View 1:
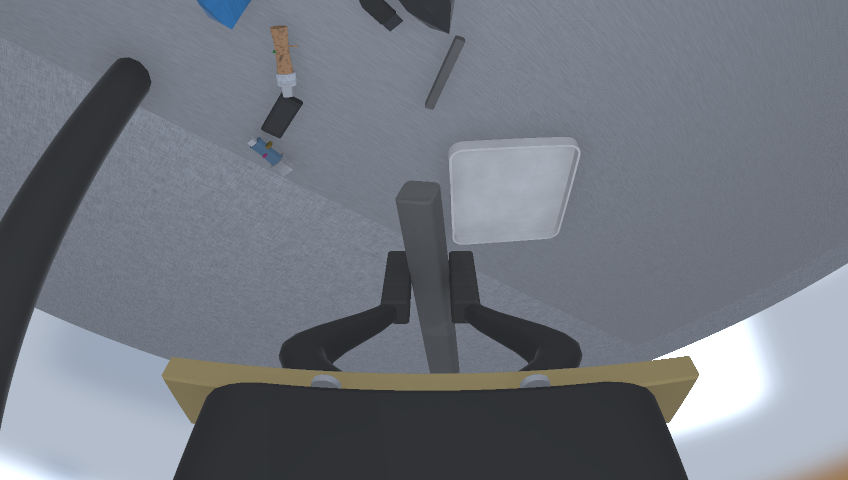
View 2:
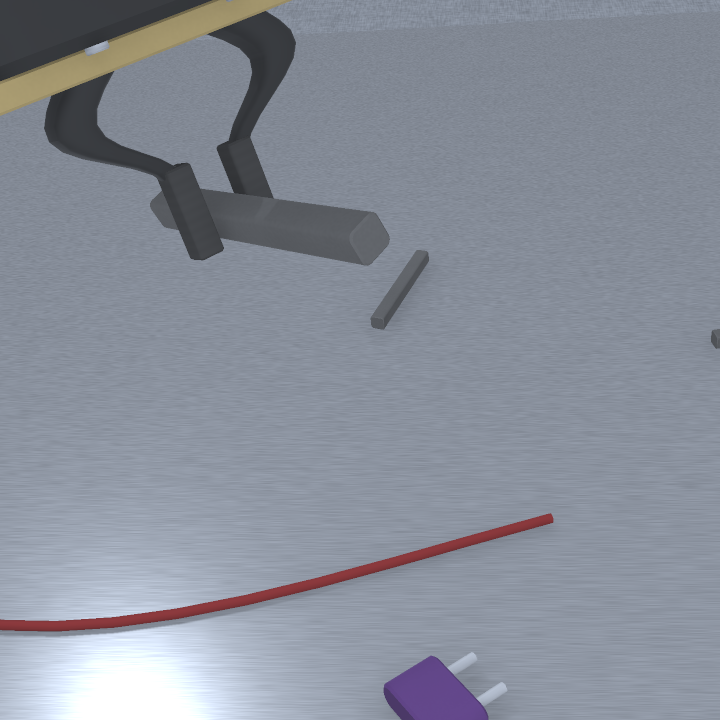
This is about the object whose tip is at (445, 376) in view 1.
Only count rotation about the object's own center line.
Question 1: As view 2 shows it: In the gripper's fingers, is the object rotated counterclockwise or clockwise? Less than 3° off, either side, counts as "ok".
counterclockwise
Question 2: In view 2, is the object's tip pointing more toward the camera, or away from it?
toward
